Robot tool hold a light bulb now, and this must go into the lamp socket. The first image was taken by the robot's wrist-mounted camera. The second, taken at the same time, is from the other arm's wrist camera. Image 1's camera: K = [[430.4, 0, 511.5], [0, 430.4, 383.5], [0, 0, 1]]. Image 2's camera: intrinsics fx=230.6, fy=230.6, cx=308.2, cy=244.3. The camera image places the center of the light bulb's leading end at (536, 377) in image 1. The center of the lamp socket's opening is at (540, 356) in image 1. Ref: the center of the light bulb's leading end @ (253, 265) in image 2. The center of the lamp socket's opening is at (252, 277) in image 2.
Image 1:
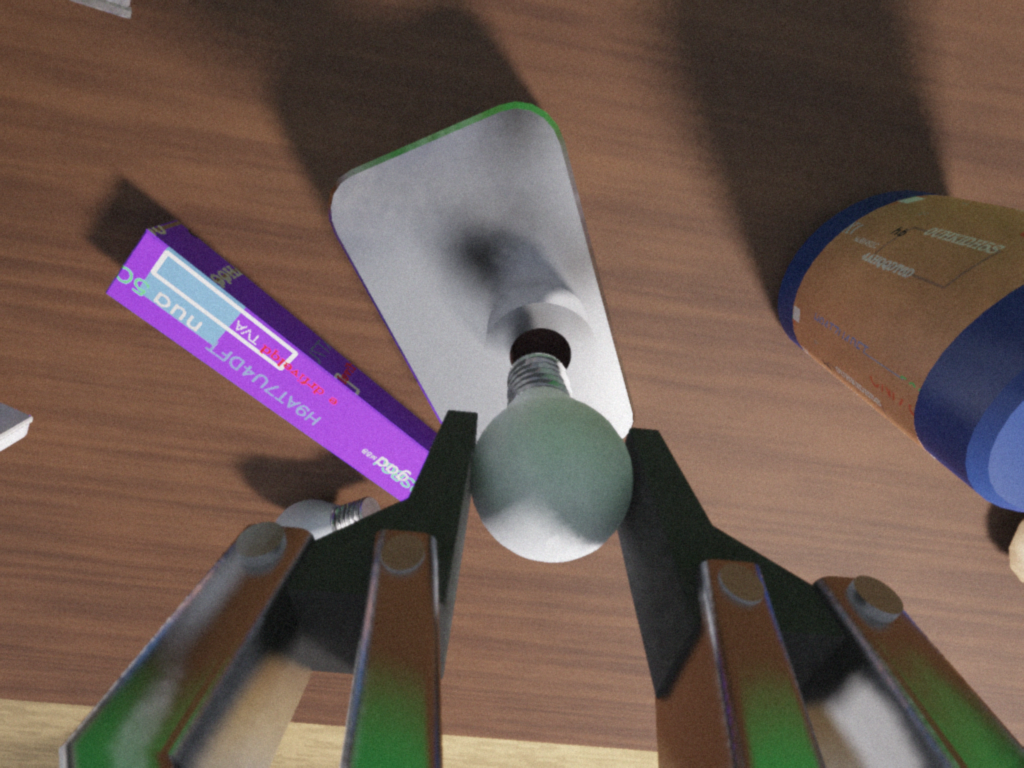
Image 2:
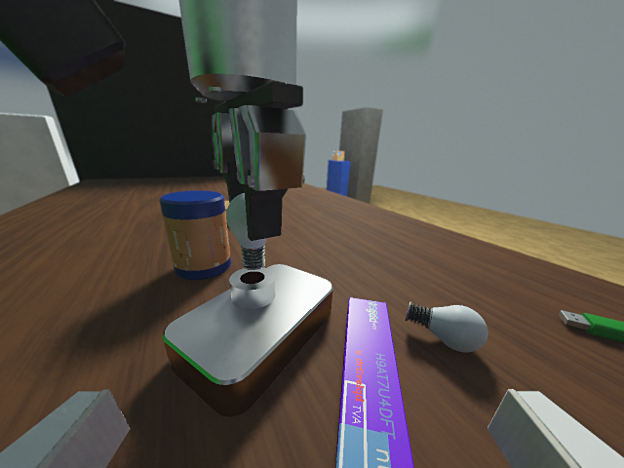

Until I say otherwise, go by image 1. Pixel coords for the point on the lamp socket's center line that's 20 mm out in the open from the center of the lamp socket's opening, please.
(544, 402)
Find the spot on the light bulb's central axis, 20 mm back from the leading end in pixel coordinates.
(544, 434)
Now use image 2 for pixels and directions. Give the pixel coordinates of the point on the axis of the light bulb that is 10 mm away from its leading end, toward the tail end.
(253, 250)
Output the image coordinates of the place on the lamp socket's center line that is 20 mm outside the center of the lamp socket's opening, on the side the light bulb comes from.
(250, 248)
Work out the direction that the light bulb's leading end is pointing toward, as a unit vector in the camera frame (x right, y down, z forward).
[-0.04, 0.94, 0.35]
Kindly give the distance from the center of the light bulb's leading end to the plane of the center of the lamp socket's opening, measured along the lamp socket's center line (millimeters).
9
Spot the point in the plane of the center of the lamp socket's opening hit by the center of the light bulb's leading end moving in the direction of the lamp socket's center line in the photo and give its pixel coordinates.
(254, 277)
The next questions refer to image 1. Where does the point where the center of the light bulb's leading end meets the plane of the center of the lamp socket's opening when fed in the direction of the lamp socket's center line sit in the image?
(535, 359)
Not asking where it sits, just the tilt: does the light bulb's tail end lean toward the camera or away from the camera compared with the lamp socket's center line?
Away
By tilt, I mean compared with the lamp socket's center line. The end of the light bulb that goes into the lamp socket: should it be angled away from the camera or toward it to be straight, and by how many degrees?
Away from the camera, 1.9°
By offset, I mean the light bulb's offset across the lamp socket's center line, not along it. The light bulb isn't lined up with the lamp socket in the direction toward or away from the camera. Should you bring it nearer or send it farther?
Nearer
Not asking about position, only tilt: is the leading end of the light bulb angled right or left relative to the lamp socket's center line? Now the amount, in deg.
2.0 degrees left
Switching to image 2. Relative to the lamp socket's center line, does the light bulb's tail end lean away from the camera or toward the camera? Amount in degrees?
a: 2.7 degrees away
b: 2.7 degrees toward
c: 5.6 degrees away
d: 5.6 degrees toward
a
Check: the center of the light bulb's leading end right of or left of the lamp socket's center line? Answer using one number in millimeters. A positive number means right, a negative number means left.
1
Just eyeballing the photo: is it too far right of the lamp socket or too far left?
It's too far right.
